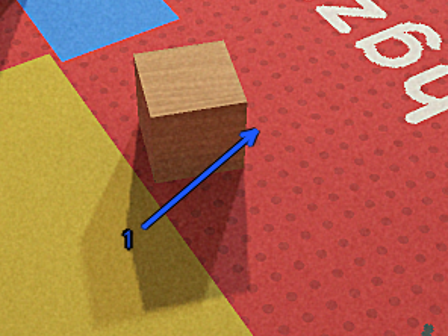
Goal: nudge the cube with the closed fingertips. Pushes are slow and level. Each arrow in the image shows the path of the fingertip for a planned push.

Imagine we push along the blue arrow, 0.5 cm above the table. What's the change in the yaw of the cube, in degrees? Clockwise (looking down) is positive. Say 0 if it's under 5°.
-27
